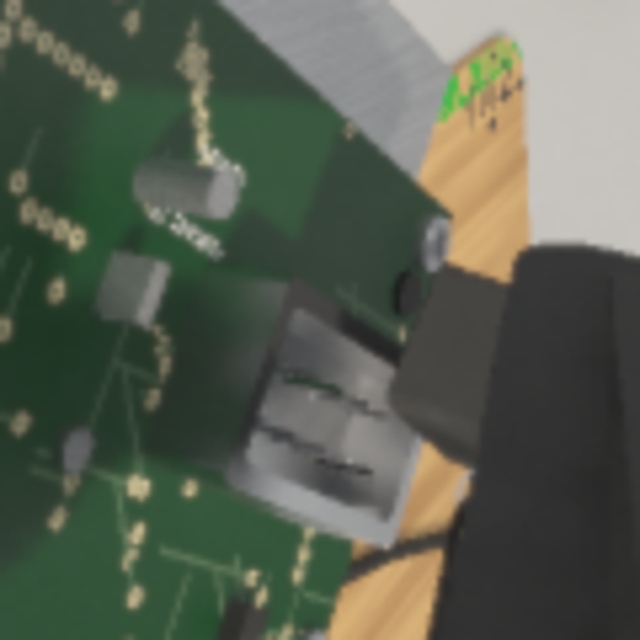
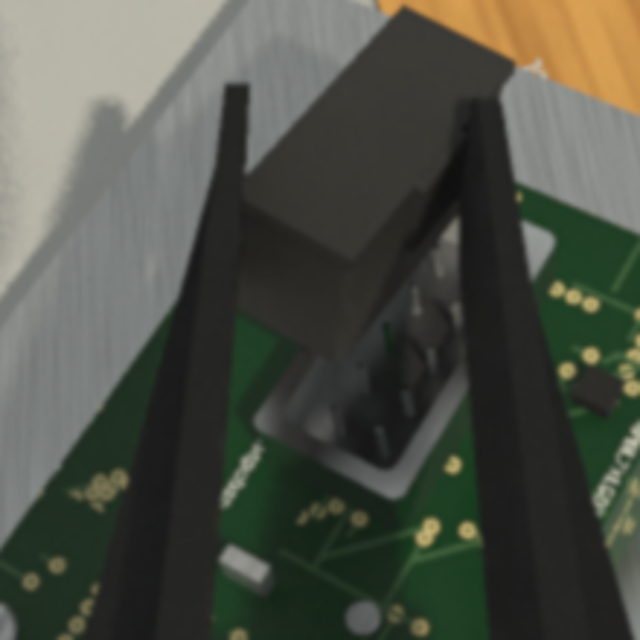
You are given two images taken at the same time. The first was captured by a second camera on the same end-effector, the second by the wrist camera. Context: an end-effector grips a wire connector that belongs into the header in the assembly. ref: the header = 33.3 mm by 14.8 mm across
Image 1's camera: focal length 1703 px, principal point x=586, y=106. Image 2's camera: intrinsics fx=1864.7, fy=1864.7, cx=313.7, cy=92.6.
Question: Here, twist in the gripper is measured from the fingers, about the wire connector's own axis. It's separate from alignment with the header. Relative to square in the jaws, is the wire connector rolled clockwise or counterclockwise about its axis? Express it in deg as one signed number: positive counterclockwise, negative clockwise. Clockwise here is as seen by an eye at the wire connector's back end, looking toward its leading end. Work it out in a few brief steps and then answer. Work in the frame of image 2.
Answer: Across its leading end, its midline runs from x=310, y=211 to x=415, y=270
Square in the fingers, that would run from x=300, y=236 to x=424, y=245
So it's rolled about 31° clockwise
Answer: -31

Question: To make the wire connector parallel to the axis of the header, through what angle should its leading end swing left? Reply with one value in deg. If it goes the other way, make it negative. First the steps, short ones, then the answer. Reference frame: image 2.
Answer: Leading end at x=362, y=240
20 mm back along its center line: x=378, y=127
If it were straight, that would be at x=343, y=144
The difference has a component of 37.5 px right
At about 9.3 px/mm, that's 37.5 / 9.3 = 4.0 mm
Its back end leans asin(4.0 / 20) = 12° that way, so its leading end points left
Answer: -12

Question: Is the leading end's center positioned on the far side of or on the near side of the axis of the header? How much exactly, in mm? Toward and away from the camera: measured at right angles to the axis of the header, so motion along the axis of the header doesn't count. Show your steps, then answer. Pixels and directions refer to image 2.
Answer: Image 2: leading end at x=362, y=240, header at x=407, y=329
Image 1: leading end at x=443, y=367, header at x=346, y=423
Let g be the gap along the axis, d the offset away from image 2's camera, and s the offset to the right in image 2
s ≈ -3.3 mm
In image 2 it looks 10.8 mm out along the axis: 0.48 g + 0.88 d + 0.01 s = 10.8
In image 1 it looks 8.2 mm out along the axis: 0.89 g + 0.39 d + 0.24 s = 8.2
Solving: g = 6.2 mm, d = 8.9 mm
Answer: 8.9 mm to the far side

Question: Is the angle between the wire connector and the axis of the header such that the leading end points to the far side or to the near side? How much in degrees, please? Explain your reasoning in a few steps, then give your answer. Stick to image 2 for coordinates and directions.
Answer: If it were straight, the wire connector would be seen about 32° from end-on
It's seen about 38° from end-on
Its back end leans 38 - 32 = 6° to the far side, so its leading end points to the near side
Answer: 6 degrees to the near side

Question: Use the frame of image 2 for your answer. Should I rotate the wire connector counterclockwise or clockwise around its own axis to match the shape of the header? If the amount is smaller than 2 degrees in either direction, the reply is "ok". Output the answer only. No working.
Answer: ok

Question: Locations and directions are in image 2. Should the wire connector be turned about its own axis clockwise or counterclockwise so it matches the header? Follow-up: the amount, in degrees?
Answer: 1 degree counterclockwise
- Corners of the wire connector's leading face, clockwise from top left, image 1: x=441, y=256, x=493, y=339, x=444, y=462, x=381, y=400
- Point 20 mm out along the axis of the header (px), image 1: x=529, y=464
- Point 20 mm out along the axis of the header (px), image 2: x=392, y=239
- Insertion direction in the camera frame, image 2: [0.12, 0.58, 0.80]
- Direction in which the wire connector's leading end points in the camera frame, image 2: [-0.07, 0.67, 0.74]
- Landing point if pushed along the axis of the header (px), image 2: x=367, y=268
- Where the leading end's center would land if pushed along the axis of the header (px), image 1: x=389, y=355
